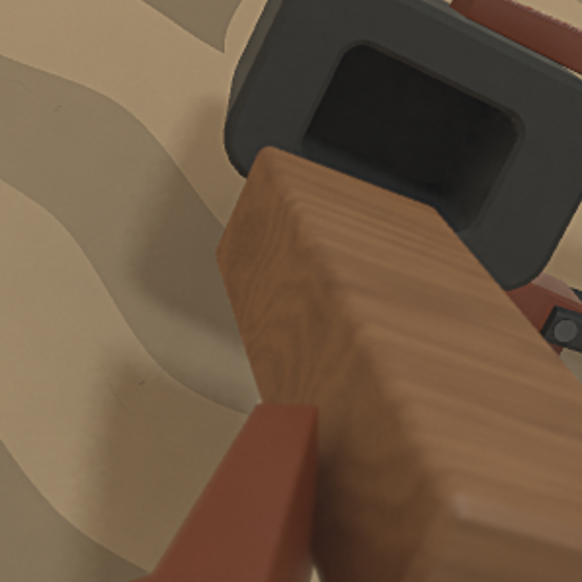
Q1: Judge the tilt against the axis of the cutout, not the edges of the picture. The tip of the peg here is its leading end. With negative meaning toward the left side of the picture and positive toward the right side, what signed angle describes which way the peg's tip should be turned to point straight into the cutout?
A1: +8.7°

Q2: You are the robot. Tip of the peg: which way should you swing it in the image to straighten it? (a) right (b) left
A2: a

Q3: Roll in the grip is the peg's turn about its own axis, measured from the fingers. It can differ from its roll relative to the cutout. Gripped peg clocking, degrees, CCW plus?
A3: -23.8°

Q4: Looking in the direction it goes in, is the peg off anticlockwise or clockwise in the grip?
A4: clockwise

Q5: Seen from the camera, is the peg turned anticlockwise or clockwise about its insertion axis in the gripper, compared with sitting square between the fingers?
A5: Clockwise

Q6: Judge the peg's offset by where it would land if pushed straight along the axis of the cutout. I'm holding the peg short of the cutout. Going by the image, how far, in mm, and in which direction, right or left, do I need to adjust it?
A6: 15.0 mm, right

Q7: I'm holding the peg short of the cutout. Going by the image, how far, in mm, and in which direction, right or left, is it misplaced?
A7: 15.0 mm, left

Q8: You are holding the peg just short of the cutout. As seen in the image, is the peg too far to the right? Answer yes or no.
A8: No

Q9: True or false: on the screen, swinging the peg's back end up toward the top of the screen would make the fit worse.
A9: False

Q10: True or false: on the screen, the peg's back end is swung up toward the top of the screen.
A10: False

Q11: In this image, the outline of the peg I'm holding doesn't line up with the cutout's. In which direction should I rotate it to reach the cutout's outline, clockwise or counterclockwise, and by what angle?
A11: Clockwise, 2.3°.

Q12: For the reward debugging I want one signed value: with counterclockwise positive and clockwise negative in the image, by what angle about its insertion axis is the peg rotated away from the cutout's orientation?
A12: 2.3°

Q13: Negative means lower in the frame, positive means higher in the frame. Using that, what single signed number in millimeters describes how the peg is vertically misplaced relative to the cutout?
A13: -7.0 mm

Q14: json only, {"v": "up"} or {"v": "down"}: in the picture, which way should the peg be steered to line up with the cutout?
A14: {"v": "up"}

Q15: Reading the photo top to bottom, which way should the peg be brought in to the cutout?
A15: Toward the top
